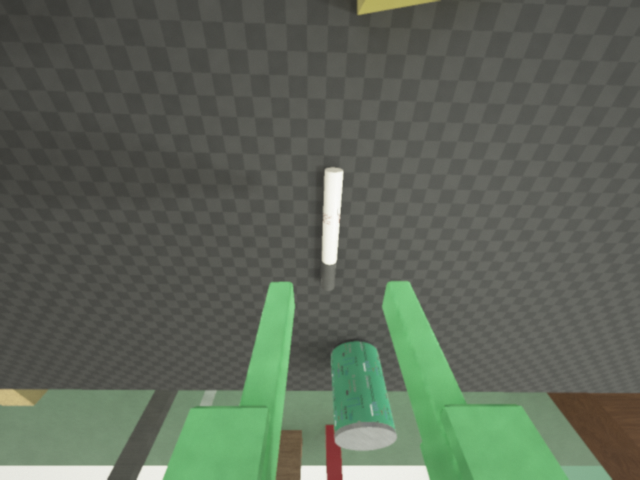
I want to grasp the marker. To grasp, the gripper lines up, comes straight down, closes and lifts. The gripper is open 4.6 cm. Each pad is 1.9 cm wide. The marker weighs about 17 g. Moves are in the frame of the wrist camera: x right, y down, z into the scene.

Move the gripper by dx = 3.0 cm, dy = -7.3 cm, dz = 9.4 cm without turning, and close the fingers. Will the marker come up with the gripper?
No

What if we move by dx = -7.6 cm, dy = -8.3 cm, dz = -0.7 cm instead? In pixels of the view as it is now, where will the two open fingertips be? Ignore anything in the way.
(132, 124) and (228, 124)

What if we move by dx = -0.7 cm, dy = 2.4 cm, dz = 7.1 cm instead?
(295, 304) and (352, 304)

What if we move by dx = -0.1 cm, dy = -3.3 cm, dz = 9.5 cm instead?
(304, 234) and (354, 233)

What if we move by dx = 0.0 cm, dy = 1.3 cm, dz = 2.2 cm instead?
(297, 307) and (374, 307)

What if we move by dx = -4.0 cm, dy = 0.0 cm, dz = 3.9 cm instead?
(241, 281) and (309, 281)

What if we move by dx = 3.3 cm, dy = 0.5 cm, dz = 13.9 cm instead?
(337, 269) and (379, 269)

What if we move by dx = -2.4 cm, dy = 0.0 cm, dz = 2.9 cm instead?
(261, 284) and (334, 283)
